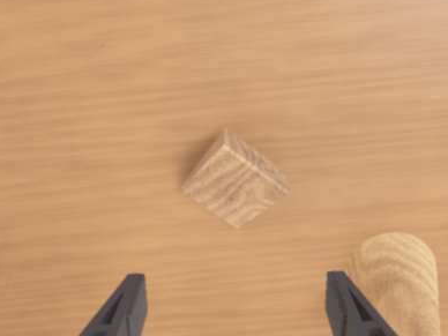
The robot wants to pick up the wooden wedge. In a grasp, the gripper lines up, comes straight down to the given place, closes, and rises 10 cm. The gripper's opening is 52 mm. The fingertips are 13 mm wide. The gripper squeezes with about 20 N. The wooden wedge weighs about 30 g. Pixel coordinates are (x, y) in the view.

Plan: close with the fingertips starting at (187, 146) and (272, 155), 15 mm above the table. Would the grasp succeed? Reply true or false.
false
